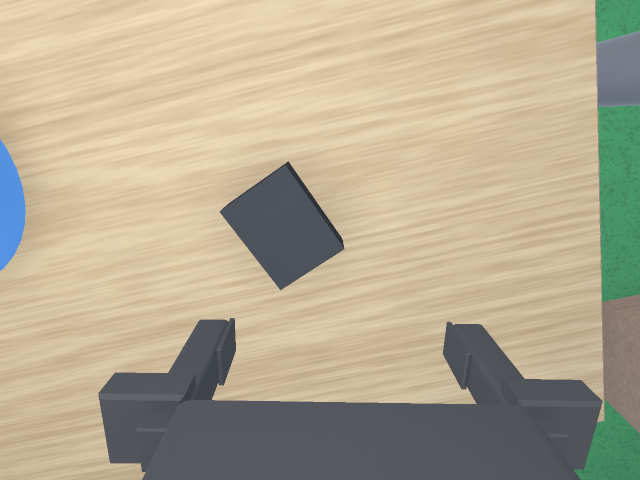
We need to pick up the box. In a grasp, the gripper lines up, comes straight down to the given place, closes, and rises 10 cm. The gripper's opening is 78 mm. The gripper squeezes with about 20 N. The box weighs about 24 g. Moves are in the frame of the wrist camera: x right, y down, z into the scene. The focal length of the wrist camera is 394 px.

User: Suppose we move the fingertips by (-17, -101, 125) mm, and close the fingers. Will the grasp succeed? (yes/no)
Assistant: no

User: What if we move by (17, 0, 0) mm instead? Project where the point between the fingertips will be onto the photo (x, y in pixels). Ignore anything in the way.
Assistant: (384, 335)

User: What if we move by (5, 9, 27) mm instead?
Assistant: (348, 340)

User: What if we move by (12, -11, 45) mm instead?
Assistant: (360, 290)

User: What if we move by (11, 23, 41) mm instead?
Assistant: (358, 363)

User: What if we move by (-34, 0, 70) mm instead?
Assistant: (271, 304)

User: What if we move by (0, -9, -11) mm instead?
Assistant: (341, 318)
